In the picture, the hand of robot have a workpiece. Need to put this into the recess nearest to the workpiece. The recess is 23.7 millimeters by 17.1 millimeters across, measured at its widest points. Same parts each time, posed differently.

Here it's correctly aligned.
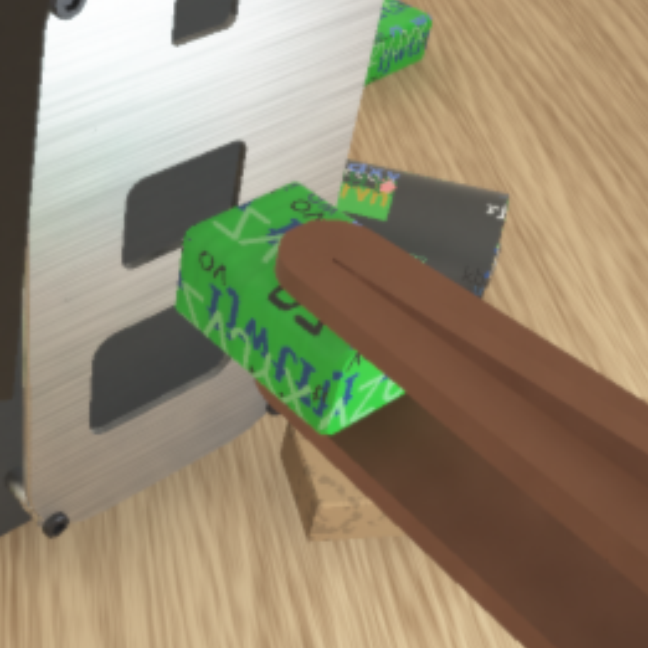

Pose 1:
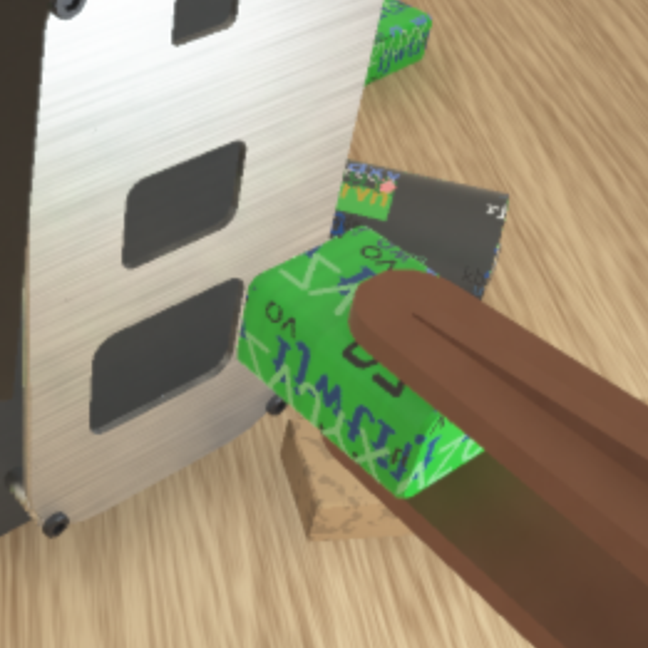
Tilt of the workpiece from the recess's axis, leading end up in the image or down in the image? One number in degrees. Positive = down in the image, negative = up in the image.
0

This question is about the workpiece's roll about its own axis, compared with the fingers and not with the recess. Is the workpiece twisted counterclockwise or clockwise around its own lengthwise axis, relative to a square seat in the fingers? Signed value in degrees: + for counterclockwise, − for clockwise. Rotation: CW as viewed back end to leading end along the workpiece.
0

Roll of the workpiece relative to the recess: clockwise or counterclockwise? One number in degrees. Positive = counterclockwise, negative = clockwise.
0

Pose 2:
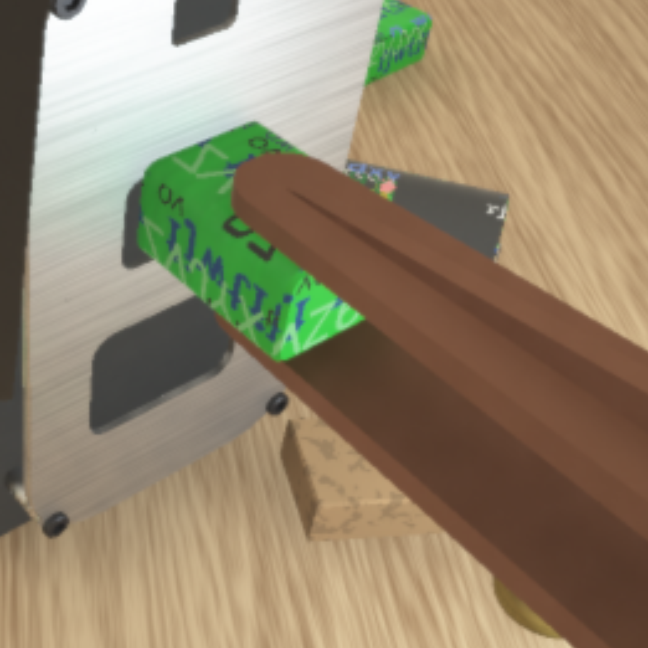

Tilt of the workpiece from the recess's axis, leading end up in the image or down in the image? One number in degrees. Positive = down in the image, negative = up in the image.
0

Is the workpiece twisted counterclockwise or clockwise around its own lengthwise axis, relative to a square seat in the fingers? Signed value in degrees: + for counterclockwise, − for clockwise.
0

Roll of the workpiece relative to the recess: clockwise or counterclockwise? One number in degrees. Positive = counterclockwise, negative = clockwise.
0

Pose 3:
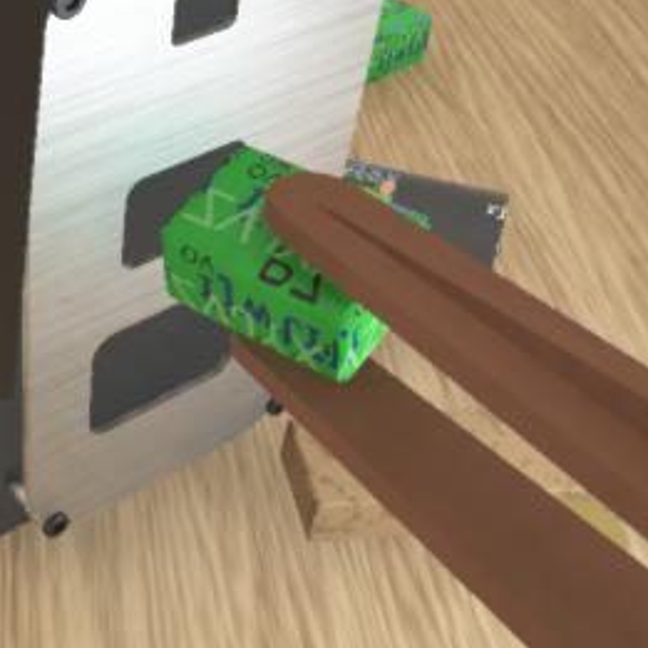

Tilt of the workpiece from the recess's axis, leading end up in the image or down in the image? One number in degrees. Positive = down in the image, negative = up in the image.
12

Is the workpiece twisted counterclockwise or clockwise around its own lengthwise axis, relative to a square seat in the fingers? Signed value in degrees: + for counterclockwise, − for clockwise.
18

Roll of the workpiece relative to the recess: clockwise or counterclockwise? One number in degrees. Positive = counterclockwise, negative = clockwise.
13
